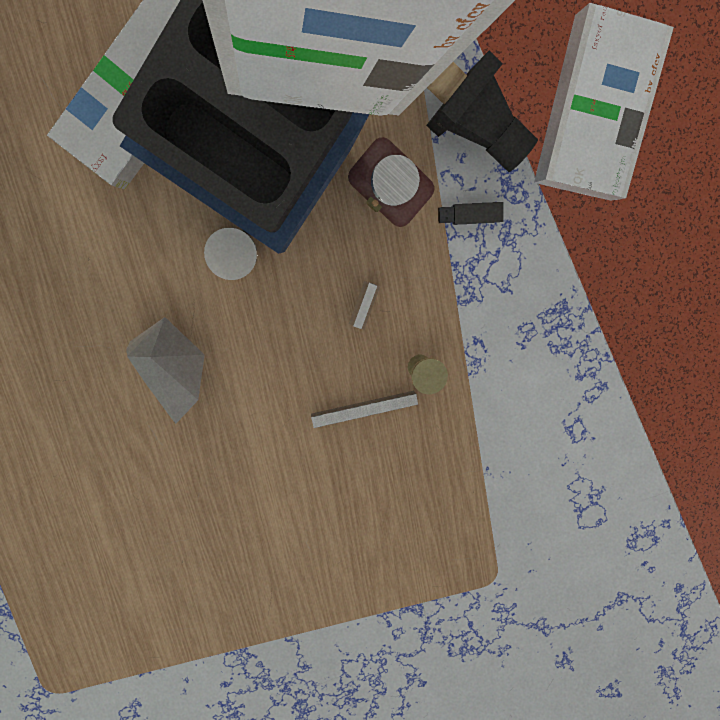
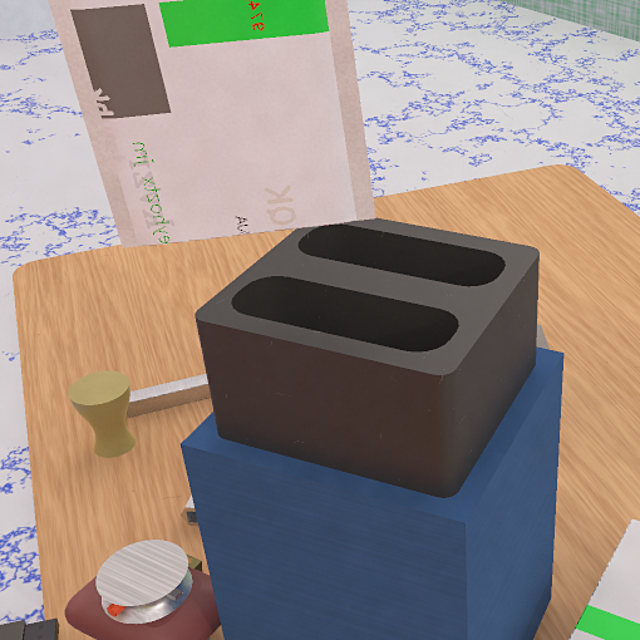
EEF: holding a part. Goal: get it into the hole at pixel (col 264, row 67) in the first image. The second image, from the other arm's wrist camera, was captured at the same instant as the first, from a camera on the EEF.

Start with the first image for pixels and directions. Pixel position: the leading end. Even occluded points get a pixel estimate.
(318, 76)

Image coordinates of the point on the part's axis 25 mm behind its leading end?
(325, 54)

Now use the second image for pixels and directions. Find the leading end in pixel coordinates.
(251, 216)

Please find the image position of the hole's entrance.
(343, 311)

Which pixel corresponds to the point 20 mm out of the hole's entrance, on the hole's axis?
(337, 250)

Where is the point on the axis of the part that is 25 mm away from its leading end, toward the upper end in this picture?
(232, 131)

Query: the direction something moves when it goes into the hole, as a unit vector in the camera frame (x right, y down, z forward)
[-0.01, 0.83, 0.55]

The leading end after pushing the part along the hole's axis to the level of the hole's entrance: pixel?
(263, 301)

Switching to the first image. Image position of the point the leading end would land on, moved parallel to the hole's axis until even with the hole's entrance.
(316, 96)

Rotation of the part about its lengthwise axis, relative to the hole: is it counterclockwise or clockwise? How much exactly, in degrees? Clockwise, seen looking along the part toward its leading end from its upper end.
30° counterclockwise

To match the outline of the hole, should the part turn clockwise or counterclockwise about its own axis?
clockwise

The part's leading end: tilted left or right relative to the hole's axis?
left

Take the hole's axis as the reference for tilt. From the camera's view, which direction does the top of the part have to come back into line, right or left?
Left

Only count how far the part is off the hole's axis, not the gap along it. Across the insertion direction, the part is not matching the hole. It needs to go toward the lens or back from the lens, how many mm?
Back from the lens, 12 mm.

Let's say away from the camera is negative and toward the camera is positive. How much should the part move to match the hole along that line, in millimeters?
-12 mm

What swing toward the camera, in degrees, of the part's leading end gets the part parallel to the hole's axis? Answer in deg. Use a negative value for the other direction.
0

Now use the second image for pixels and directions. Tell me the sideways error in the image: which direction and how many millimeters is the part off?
Left, 22 mm

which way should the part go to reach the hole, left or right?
right

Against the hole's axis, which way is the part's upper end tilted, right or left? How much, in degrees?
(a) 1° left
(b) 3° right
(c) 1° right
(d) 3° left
d

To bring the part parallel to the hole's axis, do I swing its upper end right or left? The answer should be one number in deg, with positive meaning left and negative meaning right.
-3
